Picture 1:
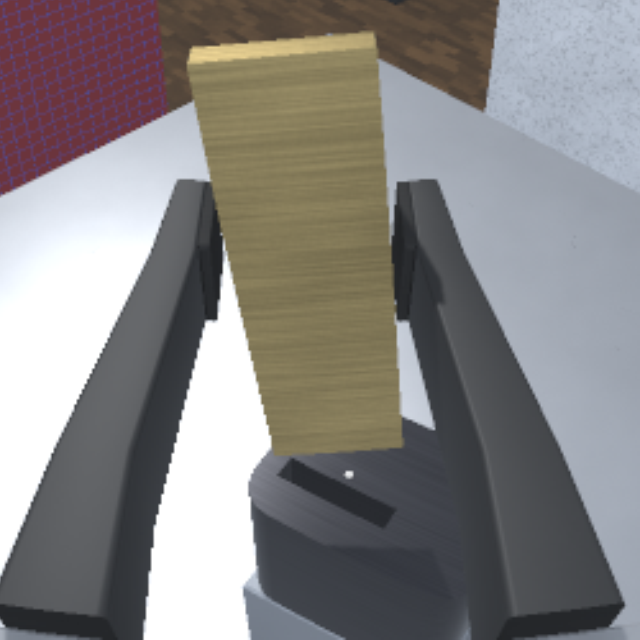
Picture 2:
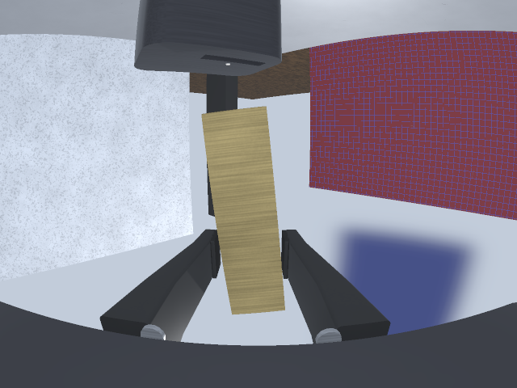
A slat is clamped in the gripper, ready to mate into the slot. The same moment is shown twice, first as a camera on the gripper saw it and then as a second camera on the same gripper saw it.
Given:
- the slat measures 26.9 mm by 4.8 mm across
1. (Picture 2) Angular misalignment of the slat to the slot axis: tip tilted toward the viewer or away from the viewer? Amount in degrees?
Toward, 1.0°

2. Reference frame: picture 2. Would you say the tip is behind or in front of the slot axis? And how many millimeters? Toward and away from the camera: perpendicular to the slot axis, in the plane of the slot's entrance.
In front, 0.1 mm

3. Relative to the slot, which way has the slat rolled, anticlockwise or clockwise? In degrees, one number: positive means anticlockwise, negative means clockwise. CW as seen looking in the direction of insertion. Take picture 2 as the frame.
31.7

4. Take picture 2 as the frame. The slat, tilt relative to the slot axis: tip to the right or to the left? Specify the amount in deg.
Left, 6.2°

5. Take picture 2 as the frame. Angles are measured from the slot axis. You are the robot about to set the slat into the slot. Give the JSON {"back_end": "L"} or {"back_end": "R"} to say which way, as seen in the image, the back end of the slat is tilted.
{"back_end": "R"}

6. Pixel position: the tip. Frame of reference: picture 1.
(338, 443)

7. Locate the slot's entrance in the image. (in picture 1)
(336, 492)

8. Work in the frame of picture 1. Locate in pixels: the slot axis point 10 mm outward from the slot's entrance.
(337, 471)

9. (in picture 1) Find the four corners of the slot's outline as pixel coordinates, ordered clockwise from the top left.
(291, 457), (396, 509), (384, 529), (276, 475)

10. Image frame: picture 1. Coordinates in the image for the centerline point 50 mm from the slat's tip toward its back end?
(314, 282)

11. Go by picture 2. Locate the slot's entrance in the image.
(234, 60)

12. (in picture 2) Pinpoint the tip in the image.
(233, 110)

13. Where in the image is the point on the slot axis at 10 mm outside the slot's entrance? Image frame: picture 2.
(233, 82)

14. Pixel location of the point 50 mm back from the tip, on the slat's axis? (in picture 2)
(247, 224)

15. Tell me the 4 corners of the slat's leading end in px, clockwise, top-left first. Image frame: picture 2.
(201, 113), (266, 105), (266, 107), (203, 114)

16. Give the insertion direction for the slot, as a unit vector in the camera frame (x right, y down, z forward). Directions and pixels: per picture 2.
[0.00, -0.98, -0.19]

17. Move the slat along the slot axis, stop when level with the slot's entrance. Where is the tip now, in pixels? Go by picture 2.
(234, 60)

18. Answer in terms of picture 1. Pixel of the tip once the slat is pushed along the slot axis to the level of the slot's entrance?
(335, 493)
